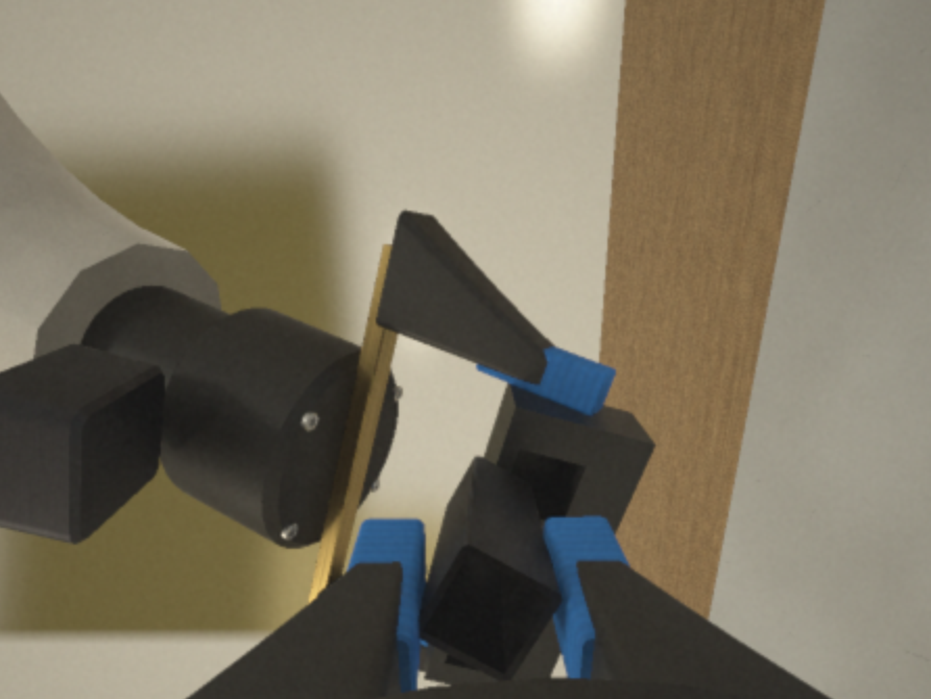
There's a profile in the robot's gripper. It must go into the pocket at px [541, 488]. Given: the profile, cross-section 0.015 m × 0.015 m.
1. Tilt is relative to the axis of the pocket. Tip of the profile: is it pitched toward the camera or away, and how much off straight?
Away, 13°
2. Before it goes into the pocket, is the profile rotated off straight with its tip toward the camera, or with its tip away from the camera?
It's rotated with its tip away from the camera.
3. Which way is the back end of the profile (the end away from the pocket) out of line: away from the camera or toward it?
Toward it
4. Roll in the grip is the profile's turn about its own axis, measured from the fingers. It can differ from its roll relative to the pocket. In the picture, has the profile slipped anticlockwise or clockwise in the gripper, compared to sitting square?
clockwise
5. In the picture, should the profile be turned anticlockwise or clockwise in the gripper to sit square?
anticlockwise
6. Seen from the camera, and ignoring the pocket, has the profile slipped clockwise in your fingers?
Yes
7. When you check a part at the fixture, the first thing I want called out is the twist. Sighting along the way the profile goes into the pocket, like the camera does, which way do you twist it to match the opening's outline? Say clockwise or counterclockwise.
counterclockwise
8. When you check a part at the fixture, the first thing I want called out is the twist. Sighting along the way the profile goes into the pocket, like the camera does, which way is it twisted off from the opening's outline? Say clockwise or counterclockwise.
clockwise
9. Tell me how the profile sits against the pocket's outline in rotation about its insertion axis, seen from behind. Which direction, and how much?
Clockwise, 13 degrees
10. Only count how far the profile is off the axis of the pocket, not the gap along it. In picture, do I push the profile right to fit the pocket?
Yes
